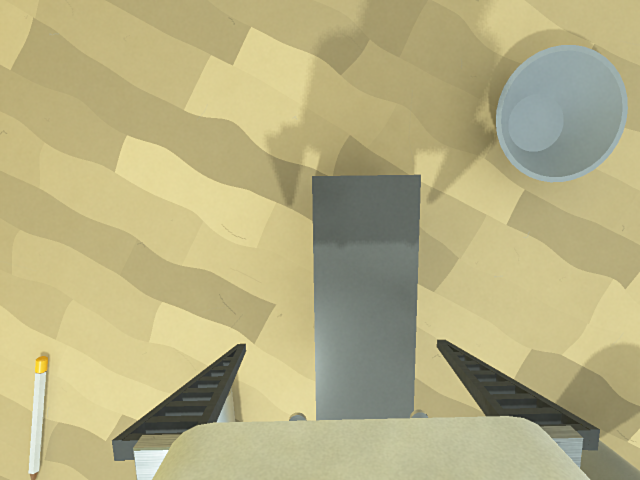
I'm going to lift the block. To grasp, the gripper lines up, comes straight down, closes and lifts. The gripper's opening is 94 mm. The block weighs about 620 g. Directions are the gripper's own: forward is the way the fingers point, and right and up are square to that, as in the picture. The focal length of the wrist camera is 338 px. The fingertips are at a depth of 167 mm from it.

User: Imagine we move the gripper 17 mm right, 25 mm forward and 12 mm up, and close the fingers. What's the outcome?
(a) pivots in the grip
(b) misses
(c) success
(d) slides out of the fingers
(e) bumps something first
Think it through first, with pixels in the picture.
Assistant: Open fingertips: [284, 305] and [451, 301]
Their height above the table: 82 mm
Way in: clear.
The fingers overlap it by 3 mm from their tips.
Width at the pads: 56 mm
Once gripped, the pads press on it head-on.
Weight: about 620 g
Center of mass: [356, 283], 1 mm horizontally from the middle of where it's gripped
The pads can hold that.
Answer: c

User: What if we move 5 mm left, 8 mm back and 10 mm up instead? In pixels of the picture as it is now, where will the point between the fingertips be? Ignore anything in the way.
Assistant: [332, 332]

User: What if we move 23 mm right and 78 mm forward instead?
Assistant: [365, 295]
